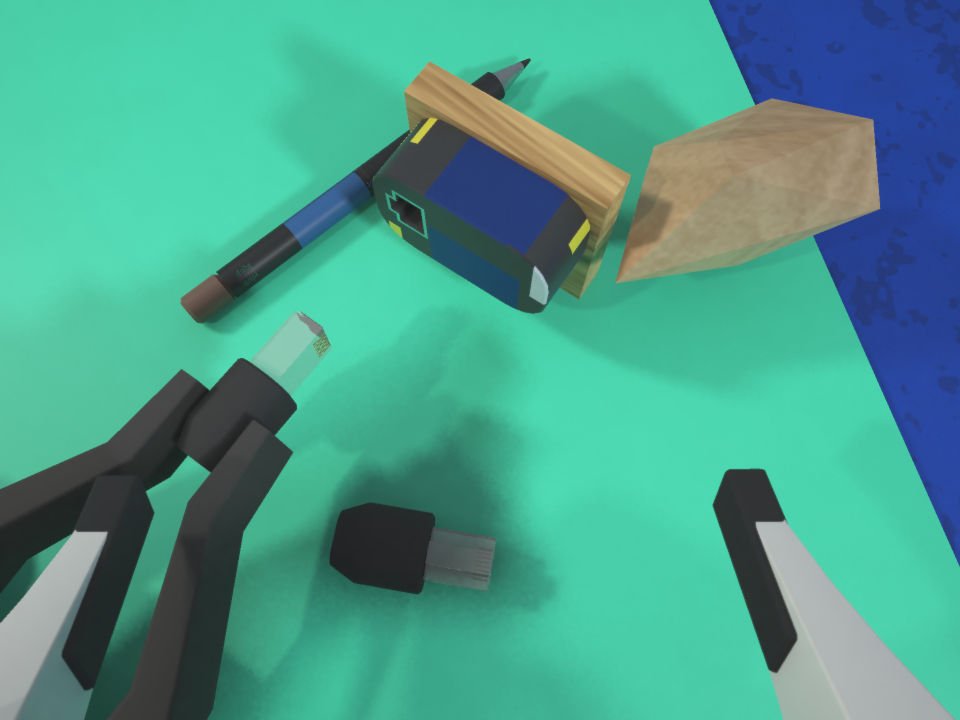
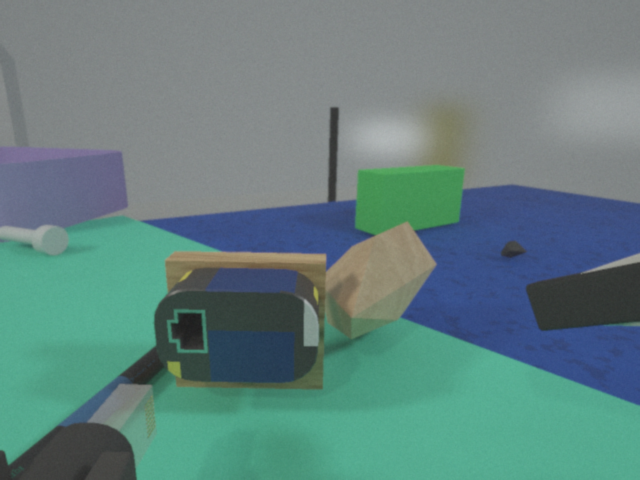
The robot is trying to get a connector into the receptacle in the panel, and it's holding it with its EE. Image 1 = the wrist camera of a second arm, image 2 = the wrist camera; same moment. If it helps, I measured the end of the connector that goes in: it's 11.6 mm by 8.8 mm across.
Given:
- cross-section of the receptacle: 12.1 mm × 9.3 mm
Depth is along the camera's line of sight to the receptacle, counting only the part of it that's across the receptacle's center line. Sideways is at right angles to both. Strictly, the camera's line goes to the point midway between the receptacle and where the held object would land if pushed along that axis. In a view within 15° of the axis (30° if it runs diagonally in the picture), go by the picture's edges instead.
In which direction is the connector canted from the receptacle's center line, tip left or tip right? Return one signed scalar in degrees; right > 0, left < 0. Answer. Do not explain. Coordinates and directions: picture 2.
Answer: 2.5
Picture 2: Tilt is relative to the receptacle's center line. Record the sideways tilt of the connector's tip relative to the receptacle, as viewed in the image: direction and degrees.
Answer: Right, 2.5°
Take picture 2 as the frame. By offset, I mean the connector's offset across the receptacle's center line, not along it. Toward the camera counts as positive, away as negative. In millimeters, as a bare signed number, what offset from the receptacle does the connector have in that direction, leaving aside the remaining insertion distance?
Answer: 1
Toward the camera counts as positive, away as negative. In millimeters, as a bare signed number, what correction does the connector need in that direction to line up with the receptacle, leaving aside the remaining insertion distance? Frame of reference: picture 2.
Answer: -1
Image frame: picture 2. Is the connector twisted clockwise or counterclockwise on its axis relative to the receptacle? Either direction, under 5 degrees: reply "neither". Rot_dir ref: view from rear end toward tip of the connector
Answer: neither
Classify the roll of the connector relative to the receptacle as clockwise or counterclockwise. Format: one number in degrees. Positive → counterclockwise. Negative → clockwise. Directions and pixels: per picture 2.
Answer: 0.0
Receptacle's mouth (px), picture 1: [410, 215]
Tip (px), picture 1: [316, 329]
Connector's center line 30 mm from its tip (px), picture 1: [221, 438]
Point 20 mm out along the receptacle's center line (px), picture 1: [357, 281]
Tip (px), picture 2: [139, 408]
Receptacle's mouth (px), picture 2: [191, 331]
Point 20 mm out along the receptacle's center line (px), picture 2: [165, 372]
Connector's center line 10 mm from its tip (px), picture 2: [113, 444]
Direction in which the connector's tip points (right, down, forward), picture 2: [0.03, -0.25, 0.97]
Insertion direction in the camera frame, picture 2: [0.00, -0.28, 0.96]
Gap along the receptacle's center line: 3.4 cm
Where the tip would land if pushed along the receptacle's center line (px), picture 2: [190, 327]
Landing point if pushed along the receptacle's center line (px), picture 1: [410, 212]
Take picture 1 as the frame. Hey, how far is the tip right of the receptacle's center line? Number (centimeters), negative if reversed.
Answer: 0.0
